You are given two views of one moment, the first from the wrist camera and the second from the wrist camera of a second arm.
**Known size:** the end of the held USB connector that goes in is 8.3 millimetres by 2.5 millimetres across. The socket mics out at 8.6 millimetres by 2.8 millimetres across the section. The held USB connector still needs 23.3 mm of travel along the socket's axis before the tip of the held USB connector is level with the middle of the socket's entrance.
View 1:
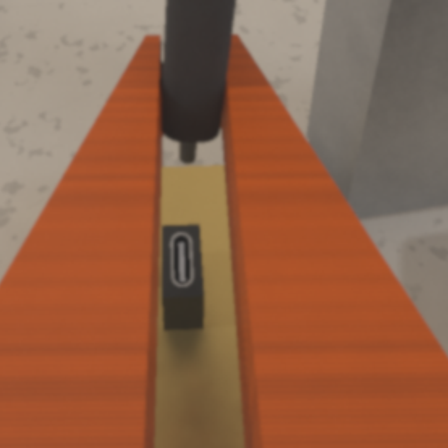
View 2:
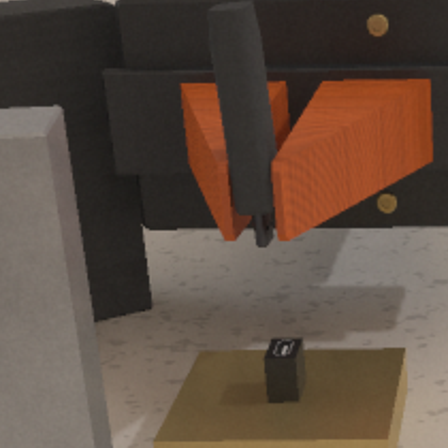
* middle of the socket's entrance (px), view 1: x=181, y=258
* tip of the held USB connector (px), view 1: x=187, y=142
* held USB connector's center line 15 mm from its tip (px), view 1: x=193, y=67
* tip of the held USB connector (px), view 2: x=265, y=242
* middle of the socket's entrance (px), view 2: x=283, y=347
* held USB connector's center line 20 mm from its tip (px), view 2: x=250, y=139
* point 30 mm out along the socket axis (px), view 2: x=271, y=203
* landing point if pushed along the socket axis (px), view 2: x=275, y=354
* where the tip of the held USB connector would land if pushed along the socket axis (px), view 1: x=188, y=237
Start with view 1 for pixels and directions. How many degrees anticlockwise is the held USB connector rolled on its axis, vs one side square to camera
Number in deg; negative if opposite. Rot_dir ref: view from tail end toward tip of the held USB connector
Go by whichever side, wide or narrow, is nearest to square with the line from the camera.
4.4
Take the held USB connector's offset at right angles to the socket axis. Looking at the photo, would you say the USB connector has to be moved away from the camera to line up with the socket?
No
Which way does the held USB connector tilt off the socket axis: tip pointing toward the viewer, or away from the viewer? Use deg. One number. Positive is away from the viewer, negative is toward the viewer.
1.0
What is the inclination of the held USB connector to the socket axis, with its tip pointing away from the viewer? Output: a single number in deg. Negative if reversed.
1.0
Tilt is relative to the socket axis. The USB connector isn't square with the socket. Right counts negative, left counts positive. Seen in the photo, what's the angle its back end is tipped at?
-3.5°
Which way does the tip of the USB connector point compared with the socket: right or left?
Left
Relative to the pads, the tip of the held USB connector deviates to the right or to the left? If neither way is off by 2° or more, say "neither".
left
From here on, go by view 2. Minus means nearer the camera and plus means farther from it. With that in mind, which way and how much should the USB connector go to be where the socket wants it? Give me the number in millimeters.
+3.5 mm
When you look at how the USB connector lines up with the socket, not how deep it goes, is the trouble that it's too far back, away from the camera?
No
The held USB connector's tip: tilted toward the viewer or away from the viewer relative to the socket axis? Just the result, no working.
toward
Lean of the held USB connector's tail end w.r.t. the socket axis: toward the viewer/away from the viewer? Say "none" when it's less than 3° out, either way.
none
